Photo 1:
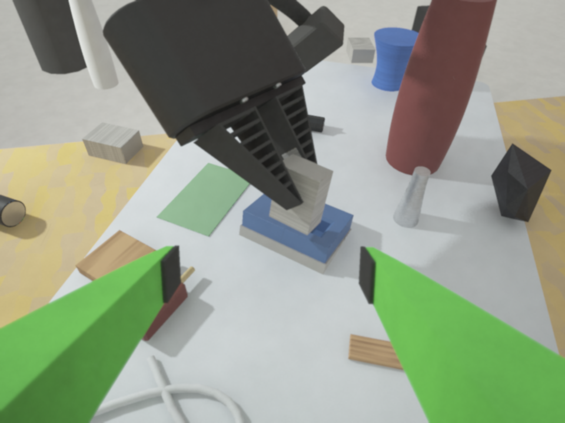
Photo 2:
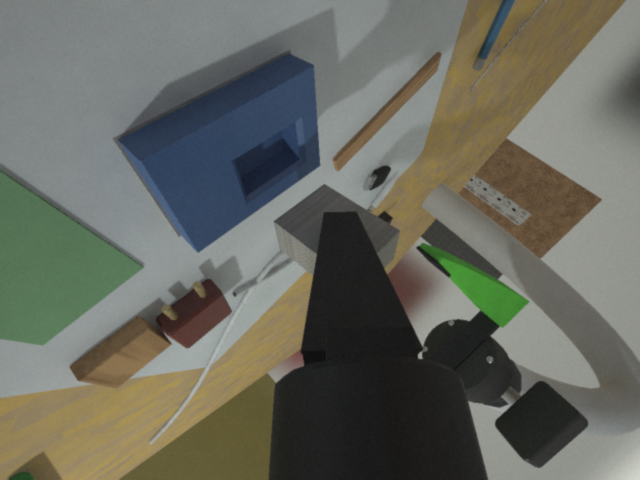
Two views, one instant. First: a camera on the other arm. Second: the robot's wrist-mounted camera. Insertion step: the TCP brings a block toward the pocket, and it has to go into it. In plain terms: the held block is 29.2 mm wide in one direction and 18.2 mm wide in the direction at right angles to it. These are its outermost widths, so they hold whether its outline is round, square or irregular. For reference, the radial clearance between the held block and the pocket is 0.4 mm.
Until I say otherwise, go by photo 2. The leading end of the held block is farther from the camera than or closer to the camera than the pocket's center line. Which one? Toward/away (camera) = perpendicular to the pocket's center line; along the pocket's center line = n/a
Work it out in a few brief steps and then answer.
Photo 2: leading end at [301, 216], pocket at [273, 161]
Photo 1: leading end at [294, 219], pocket at [307, 220]
Let g be the gap along the axis, d the offset away from photo 2's camera, and s the offset downward in photo 2
s ≈ 11.3 mm
In photo 2 it looks 22.5 mm out along the axis: 0.76 g + 0.65 d - 0.04 s = 22.5
In photo 1 it looks -1.1 mm out along the axis: 0.8 g - 0.59 d - 0.09 s = -1.1
Solving: g = 13.9 mm, d = 19.0 mm
Answer: farther

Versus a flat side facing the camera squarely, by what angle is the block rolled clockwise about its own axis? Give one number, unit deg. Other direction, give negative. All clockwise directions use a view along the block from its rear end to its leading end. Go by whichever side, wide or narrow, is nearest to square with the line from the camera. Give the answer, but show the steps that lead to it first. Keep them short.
Across its leading end, its midline runs from [276, 235] to [324, 198]
Square to the camera, that would run from [282, 243] to [320, 188]
So it's rolled about 30° clockwise
Answer: +30

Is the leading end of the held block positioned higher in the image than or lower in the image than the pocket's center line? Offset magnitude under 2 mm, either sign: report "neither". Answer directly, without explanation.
lower

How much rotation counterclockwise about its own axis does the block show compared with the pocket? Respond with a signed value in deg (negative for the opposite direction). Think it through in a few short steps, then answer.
Across its leading end, its midline runs from [276, 235] to [324, 198]
Matched to the pocket, that would run from [276, 236] to [324, 197]
So it's rolled about 2° clockwise
Answer: -2
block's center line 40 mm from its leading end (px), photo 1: [305, 167]
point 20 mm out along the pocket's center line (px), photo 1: [311, 197]
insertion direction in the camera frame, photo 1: [-0.11, 0.80, 0.59]
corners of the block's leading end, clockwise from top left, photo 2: [272, 220], [323, 183], [325, 212], [279, 248]
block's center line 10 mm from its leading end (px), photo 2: [317, 227]
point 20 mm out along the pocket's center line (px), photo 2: [307, 185]
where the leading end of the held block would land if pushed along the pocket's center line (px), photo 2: [280, 200]
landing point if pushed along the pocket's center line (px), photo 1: [292, 235]

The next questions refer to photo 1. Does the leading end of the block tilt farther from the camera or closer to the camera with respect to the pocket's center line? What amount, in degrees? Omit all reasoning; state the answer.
closer, 1 deg
